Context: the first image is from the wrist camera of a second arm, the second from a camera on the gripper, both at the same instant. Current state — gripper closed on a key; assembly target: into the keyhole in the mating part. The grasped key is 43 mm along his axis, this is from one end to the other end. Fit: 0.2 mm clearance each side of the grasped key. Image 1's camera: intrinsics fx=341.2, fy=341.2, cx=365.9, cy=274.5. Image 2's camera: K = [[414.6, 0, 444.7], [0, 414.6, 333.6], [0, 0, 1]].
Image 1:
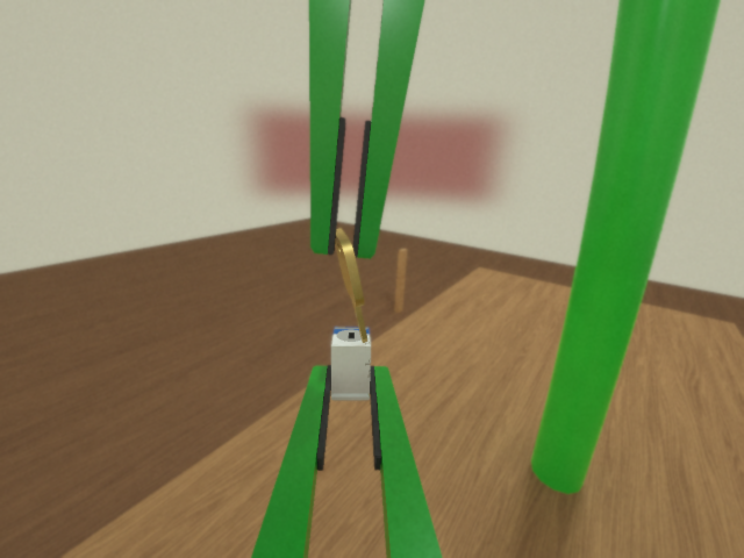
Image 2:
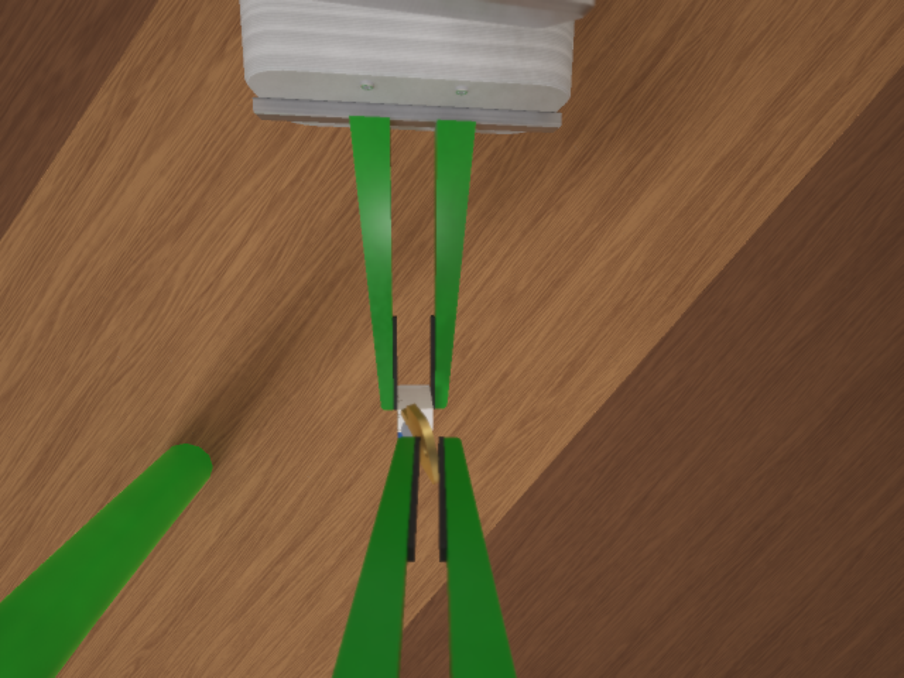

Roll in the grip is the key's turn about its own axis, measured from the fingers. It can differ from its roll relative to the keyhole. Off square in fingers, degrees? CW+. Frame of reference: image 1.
-14°
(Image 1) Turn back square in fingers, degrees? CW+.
+14°
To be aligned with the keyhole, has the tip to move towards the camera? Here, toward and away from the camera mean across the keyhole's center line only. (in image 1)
no
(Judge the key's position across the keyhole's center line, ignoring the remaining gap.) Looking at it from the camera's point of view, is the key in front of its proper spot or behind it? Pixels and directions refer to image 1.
front
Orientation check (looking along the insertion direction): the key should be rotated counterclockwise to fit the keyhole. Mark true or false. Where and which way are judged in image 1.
False
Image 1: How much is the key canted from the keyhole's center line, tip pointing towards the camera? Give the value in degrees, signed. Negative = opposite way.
-11
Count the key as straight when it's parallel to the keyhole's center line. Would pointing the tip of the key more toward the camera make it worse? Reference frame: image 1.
No
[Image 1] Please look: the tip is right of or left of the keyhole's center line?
right
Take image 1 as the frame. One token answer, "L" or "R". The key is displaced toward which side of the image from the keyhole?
R
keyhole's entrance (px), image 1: (351, 335)
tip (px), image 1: (364, 341)
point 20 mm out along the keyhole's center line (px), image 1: (352, 288)
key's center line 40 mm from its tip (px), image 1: (342, 243)
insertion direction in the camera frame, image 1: [-0.03, 0.98, 0.22]
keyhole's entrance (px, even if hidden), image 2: (415, 429)
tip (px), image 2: (403, 413)
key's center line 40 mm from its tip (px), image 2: (430, 452)
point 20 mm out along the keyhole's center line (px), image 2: (417, 457)
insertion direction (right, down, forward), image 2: [-0.10, -0.34, 0.94]
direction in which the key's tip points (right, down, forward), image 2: [-0.32, -0.14, 0.94]
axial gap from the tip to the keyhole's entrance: 1.4 mm
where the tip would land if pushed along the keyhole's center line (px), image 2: (403, 411)
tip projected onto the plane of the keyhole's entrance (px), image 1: (364, 344)
